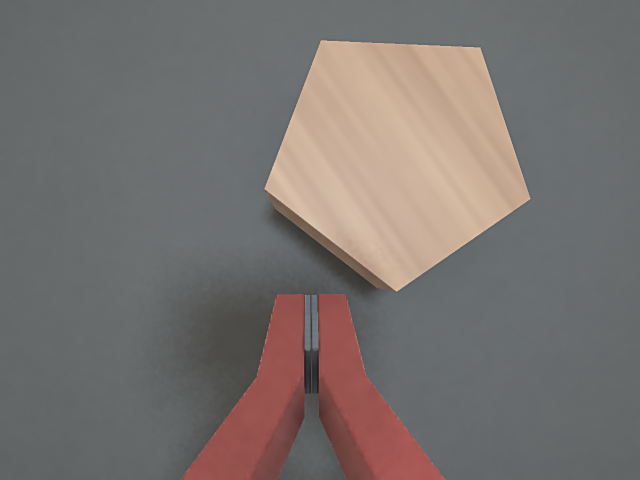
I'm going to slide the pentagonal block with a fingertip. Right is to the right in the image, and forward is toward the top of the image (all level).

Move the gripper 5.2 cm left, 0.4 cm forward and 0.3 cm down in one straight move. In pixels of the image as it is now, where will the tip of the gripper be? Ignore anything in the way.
(123, 300)

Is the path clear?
Yes.

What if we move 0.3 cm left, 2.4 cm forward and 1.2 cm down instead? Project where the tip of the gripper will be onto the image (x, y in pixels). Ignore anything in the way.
(303, 231)
